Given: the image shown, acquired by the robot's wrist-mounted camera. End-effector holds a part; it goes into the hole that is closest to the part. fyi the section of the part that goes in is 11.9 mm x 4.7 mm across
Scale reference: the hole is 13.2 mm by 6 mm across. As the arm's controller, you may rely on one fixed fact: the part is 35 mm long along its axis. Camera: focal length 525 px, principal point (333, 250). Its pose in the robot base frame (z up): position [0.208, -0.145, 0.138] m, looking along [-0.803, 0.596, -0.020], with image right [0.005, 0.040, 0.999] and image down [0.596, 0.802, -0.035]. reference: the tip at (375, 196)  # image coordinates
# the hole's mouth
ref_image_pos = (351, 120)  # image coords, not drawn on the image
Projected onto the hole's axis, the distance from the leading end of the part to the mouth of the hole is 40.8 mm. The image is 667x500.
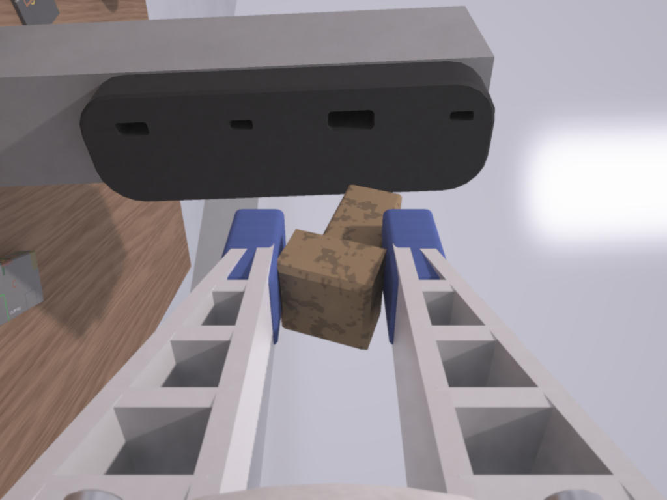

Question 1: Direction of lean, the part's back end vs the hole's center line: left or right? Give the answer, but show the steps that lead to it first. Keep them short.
Tip at (375, 196)
30 mm back along its center line: (330, 292)
If it were straight, that would be at (387, 298)
The difference has a component of 55.7 px left
At about 5.65 px/mm, that's 55.7 / 5.65 = 9.9 mm
Its back end leans asin(9.9 / 30) = 19° that way, so its tip points right
=> left

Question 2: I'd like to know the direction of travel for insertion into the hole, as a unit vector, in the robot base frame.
[-0.99, -0.10, 0.00]

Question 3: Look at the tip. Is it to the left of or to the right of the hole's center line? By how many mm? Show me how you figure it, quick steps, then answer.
Tip at (375, 196), hole at (351, 120)
Gap along the axis ≈ 40.8 mm
Pushed straight in, it lands at (365, 107)
Its miss has a component of 15.6 px right
Scale that way ≈ 3.61 px/mm
Offset = 15.6 / 3.61 = 4.3 mm
=> right, 4.3 mm

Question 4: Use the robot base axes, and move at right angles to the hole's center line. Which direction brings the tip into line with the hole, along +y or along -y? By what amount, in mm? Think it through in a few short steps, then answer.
Move right ≈ -4.3 mm, along [0.01, -0.07, 1.00]
Move to the far side ≈ 3.6 mm, along [-0.10, 0.99, 0.07]
y: -4.3 × -0.07 + 3.6 × 0.99 = 3.9 mm
=> +y, 3.9 mm

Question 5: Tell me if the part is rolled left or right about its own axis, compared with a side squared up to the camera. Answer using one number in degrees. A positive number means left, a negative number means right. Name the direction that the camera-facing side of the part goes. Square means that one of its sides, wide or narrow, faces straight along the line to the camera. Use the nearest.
17

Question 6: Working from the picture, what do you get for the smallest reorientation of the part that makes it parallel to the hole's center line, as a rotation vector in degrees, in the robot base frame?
[2, -19, 0]

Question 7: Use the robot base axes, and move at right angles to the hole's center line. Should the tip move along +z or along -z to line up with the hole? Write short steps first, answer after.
Move right ≈ -4.3 mm, along [0.01, -0.07, 1.00]
Move to the far side ≈ 3.6 mm, along [-0.10, 0.99, 0.07]
z: -4.3 × 1.0 + 3.6 × 0.07 = -4.0 mm
=> -z

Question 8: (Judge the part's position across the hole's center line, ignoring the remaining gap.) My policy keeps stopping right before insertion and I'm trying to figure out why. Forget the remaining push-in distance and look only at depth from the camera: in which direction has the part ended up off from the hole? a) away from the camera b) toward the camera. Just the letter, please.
b

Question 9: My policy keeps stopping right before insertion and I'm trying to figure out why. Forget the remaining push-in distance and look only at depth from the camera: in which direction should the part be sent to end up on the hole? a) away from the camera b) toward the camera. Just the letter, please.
a

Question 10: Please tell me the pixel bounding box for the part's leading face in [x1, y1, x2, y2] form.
[352, 186, 398, 205]

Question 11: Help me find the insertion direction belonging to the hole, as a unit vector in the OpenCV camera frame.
[-0.01, -0.68, 0.74]

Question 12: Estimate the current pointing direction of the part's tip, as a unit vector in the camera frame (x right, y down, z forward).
[0.32, -0.64, 0.69]
